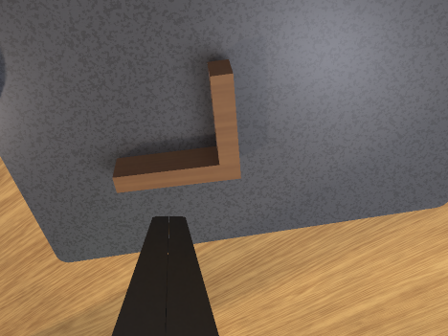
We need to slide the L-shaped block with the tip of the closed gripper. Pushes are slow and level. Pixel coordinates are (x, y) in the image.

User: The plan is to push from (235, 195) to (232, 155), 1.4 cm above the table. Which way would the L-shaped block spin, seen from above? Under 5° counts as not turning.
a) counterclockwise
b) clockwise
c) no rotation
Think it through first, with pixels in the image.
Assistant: In the image, it goes mostly up.
The center of mass is at (195, 146).
The push's line passes right of the center of mass.
Pushing up, right of the center of mass, turns it counterclockwise.
Answer: a
